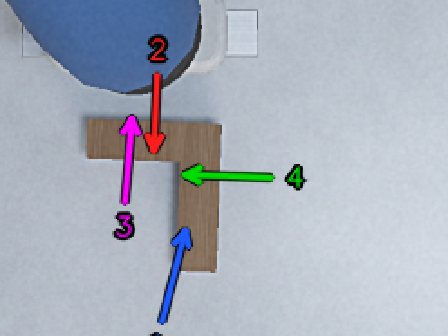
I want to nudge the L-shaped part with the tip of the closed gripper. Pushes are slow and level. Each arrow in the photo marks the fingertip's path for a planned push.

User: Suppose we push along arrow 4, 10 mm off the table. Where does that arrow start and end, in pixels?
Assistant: From (270, 177) to (185, 174)

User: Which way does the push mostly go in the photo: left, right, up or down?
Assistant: left

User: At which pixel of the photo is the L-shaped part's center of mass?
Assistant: (174, 174)

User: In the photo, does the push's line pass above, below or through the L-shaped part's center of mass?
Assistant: Through it

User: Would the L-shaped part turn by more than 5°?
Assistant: No.
